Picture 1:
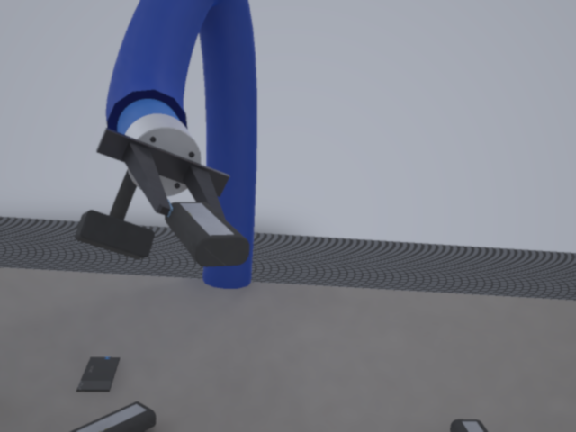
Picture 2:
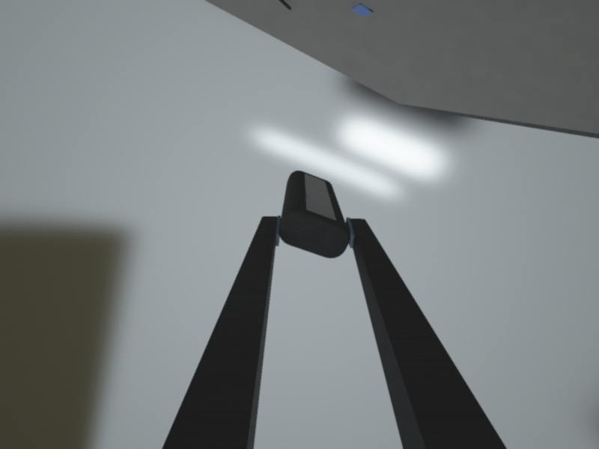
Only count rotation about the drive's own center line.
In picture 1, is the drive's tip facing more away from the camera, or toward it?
Toward
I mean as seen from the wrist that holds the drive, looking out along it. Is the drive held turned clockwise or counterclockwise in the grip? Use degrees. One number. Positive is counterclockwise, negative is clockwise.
-19
